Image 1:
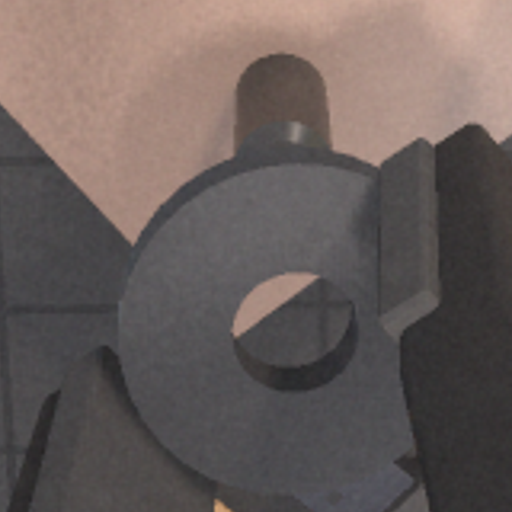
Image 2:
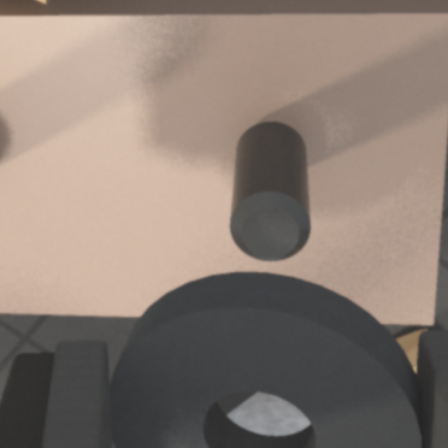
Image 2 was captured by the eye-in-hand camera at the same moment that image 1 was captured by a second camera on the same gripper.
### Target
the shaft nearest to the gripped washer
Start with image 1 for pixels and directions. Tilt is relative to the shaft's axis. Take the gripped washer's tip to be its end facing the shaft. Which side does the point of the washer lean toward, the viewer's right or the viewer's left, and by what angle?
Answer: The viewer's left, 4.0°

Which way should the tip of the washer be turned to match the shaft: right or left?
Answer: Right

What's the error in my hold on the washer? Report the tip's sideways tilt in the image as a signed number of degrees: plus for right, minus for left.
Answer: -4.0°

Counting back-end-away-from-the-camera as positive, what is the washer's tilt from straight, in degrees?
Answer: -6.2 degrees

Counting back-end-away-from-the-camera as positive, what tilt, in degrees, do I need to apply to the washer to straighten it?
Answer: 6.2 degrees
